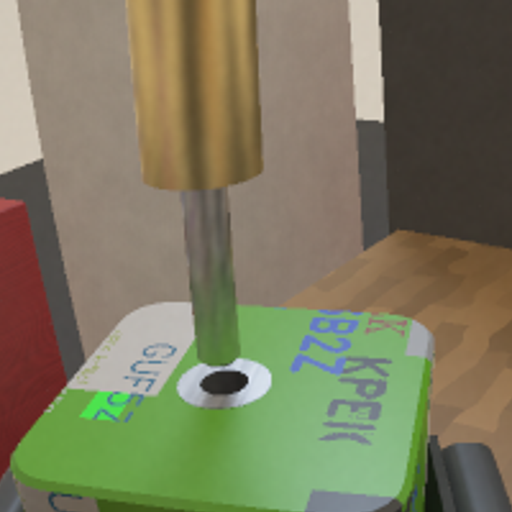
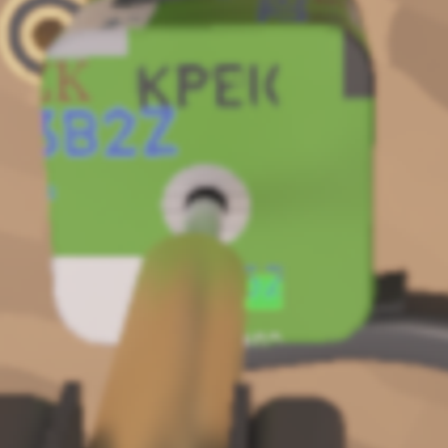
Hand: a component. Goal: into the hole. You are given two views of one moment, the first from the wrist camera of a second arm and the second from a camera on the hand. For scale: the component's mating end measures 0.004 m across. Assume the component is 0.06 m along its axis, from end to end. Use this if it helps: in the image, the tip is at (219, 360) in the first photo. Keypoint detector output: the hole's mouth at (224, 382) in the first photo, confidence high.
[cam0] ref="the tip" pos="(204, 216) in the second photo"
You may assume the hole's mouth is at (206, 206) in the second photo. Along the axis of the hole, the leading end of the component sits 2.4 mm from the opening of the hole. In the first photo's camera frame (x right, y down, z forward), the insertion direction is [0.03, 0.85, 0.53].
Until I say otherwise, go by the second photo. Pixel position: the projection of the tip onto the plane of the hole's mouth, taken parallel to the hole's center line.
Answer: (206, 208)
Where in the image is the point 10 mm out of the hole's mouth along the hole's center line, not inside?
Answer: (200, 241)
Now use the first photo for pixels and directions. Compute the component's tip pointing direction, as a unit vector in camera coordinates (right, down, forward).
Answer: [0.02, 0.85, 0.53]
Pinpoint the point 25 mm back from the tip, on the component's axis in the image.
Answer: (196, 89)
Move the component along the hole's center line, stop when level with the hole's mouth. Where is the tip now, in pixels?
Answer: (222, 382)
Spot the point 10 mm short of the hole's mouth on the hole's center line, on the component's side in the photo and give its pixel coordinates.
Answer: (213, 285)
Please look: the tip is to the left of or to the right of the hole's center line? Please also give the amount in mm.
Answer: 0 mm
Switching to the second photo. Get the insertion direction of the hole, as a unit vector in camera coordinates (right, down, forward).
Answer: [0.01, -0.38, 0.92]
